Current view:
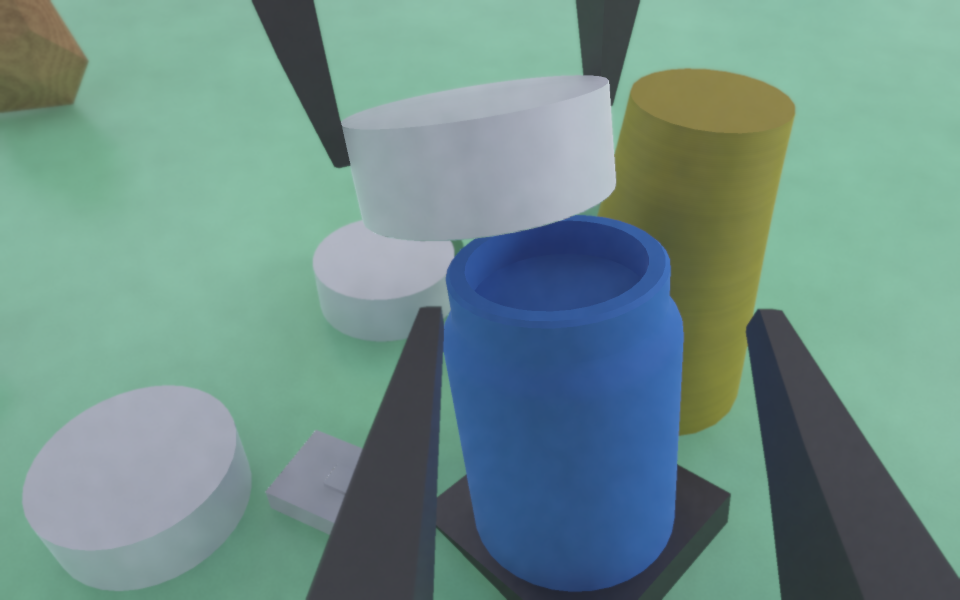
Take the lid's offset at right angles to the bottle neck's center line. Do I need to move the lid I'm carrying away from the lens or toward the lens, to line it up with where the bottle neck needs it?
I need to move it toward the lens.
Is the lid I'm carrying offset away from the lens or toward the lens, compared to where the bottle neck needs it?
It's offset away from the lens.
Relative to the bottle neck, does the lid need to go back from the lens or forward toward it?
Forward toward the lens, 2.6 mm.
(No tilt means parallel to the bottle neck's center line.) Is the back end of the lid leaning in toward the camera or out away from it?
away
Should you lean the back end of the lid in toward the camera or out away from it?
toward
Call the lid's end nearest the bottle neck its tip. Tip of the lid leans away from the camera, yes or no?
No
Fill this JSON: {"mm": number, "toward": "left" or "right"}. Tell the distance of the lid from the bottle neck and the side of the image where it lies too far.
{"mm": 12.4, "toward": "left"}
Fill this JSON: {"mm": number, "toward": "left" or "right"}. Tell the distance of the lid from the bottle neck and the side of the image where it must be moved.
{"mm": 12.4, "toward": "right"}
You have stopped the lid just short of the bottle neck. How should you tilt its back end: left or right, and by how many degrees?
Right, 2°
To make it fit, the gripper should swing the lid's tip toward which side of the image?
Left
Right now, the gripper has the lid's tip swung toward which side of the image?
Right
